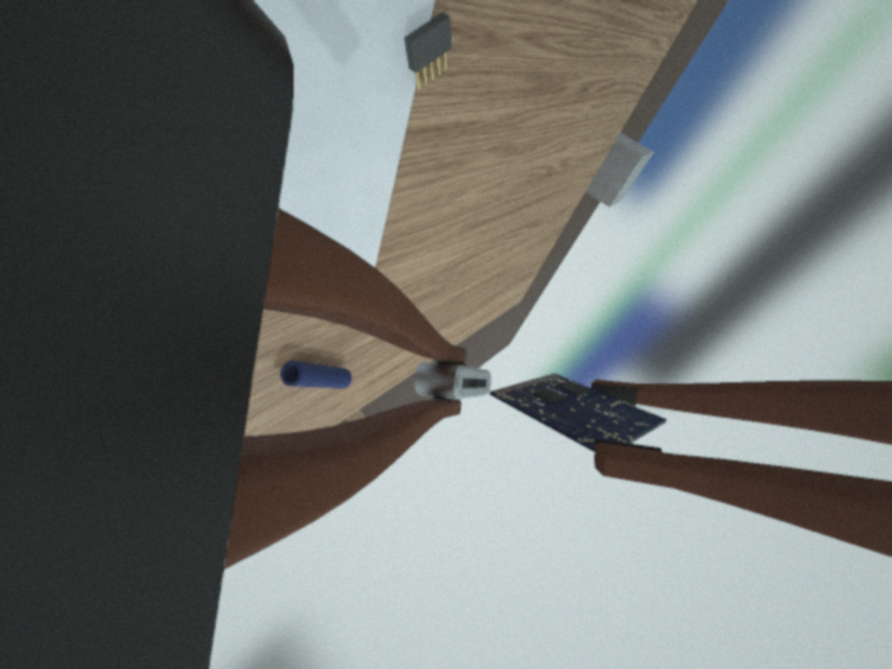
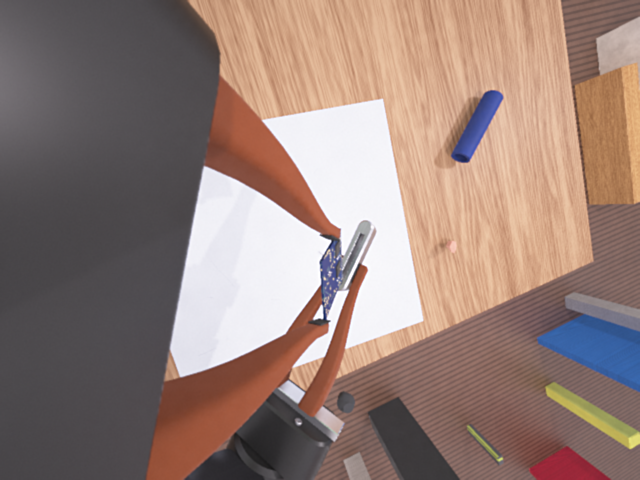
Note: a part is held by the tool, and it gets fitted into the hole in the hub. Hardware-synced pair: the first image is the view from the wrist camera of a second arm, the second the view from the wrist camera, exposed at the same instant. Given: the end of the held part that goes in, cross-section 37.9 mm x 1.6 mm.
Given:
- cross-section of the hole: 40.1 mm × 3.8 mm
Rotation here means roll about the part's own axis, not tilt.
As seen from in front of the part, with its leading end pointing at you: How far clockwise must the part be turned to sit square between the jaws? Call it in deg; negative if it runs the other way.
-2
